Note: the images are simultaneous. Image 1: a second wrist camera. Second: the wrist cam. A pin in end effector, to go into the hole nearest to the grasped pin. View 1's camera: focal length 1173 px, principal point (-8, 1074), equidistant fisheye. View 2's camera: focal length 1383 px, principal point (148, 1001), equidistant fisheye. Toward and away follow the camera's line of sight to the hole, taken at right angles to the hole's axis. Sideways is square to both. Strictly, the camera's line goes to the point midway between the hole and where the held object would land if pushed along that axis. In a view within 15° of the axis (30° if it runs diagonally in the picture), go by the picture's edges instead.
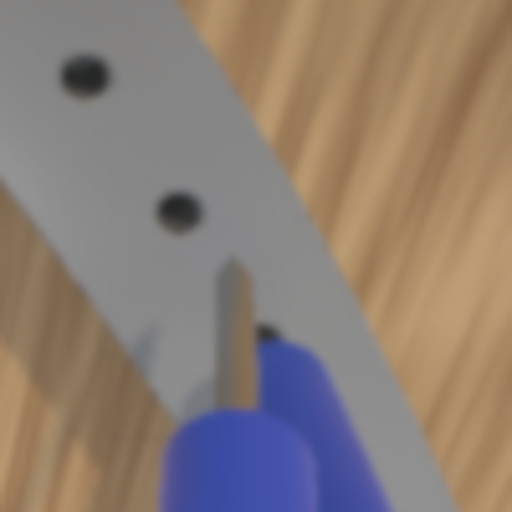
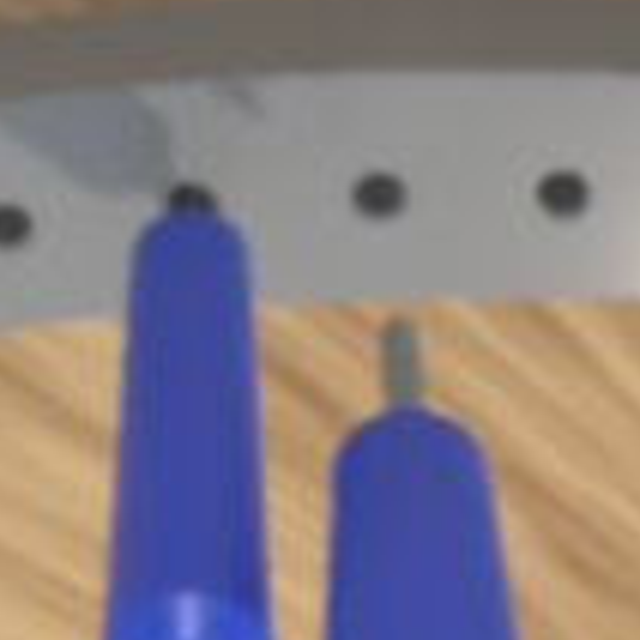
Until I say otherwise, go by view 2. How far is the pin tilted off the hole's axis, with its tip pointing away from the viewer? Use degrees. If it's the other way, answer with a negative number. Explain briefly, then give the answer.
If it were straight, the pin would be seen about 30° from end-on
It's seen about 19° from end-on
Its back end leans 30 - 19 = 11° toward the viewer, so its tip points away from the viewer
=> 11
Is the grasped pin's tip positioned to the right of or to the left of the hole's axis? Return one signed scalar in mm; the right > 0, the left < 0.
-0.9
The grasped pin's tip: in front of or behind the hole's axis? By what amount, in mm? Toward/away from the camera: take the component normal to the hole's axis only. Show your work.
View 2: tip at (397, 315), hole at (378, 197)
View 1: tip at (233, 257), hole at (179, 215)
Let g be the gap along the axis, d the offset away from view 2's camera, and s the offset to the right in view 2
s ≈ -0.9 mm
In view 2 it looks 10.6 mm out along the axis: 0.43 g + 0.9 d + 0.01 s = 10.6
In view 1 it looks 5.2 mm out along the axis: 0.3 g - 0.35 d - 0.89 s = 5.2
Solving: g = 18.2 mm, d = 3.1 mm
=> behind, 3.1 mm
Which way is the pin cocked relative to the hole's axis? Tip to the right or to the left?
right
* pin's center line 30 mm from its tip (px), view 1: (237, 442)
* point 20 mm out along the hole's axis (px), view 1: (203, 275)
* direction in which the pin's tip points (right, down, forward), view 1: [0.13, -0.92, 0.37]
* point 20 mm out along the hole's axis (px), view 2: (403, 294)
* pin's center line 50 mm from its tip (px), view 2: (419, 613)
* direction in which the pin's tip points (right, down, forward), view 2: [0.12, -0.74, 0.66]
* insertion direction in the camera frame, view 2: [0.03, -0.85, 0.53]
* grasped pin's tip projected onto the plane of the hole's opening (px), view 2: (376, 225)
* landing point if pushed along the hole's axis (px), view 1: (207, 205)
